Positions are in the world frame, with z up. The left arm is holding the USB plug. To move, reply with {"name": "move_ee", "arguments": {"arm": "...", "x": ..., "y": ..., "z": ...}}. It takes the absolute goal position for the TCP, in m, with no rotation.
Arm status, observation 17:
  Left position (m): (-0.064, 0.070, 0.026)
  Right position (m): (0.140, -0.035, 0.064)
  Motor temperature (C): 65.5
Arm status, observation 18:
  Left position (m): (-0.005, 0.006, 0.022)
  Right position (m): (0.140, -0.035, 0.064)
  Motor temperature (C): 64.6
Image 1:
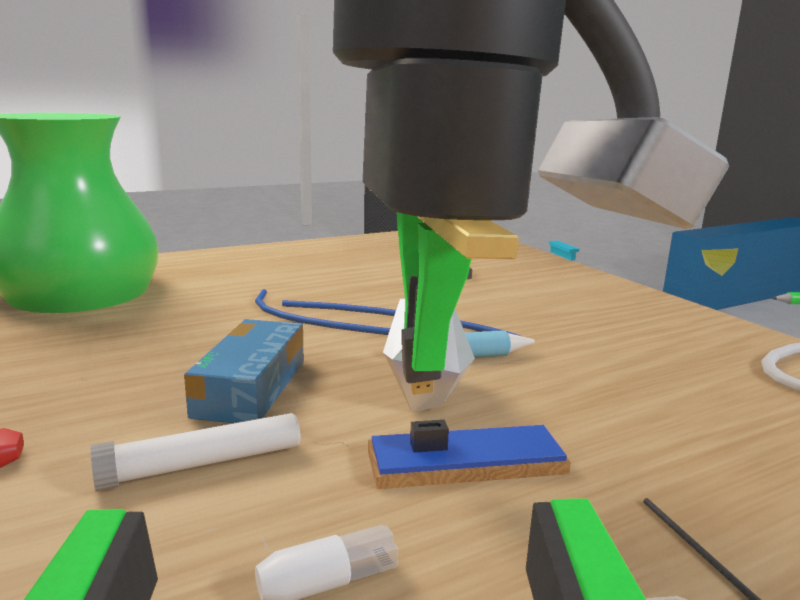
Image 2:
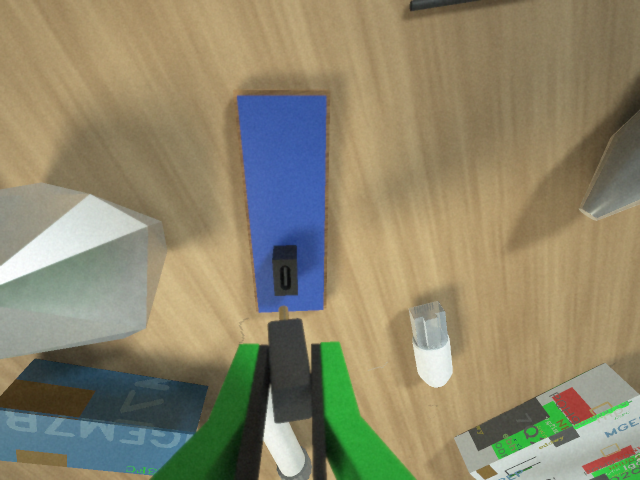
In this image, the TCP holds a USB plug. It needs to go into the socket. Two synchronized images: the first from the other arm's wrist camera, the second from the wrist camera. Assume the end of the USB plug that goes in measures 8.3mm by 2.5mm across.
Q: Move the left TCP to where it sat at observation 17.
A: {"name": "move_ee", "arguments": {"arm": "left", "x": -0.064, "y": 0.070, "z": 0.026}}
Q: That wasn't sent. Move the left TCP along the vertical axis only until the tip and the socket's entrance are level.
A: {"name": "move_ee", "arguments": {"arm": "left", "x": -0.005, "y": 0.006, "z": 0.008}}
